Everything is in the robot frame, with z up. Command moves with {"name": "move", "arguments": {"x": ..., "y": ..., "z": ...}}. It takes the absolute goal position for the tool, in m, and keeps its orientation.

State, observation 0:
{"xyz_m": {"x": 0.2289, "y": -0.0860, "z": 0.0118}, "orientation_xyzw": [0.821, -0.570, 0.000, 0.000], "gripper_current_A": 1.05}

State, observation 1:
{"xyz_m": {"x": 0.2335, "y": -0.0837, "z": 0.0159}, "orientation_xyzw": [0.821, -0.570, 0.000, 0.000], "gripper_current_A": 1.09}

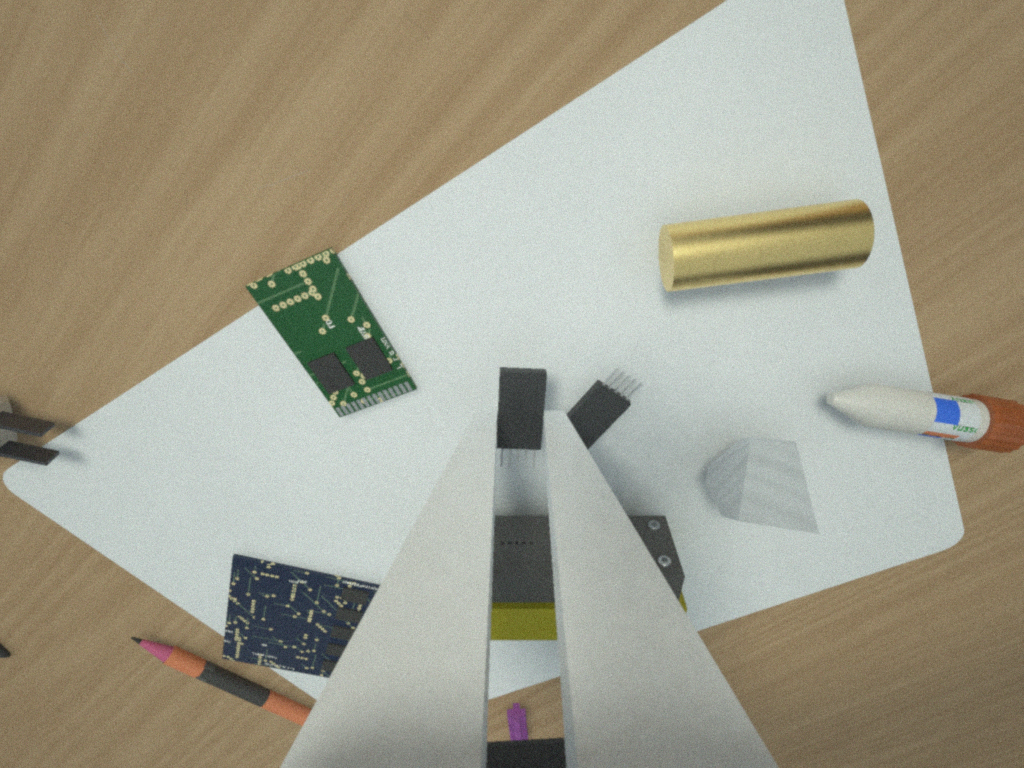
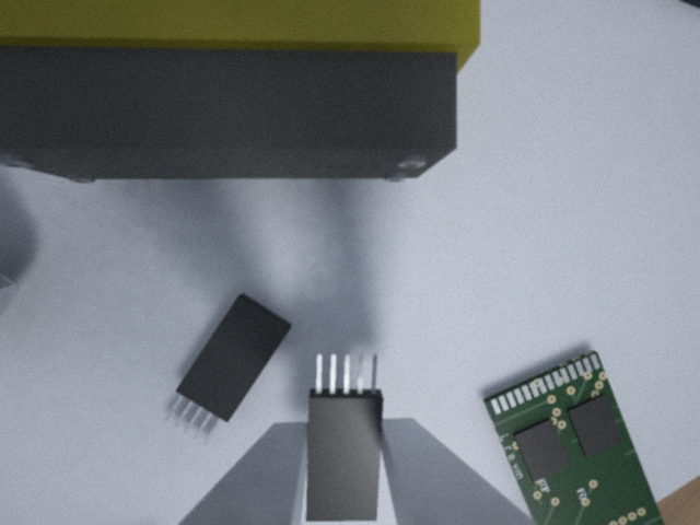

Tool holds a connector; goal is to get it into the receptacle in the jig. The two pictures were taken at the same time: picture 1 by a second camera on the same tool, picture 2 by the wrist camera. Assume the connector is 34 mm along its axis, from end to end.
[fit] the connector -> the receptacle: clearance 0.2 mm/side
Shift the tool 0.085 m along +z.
{"name": "move", "arguments": {"x": 0.2335, "y": -0.0837, "z": 0.1009}}
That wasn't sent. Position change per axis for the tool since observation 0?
{"x": 0.0046, "y": 0.0023, "z": 0.0041}
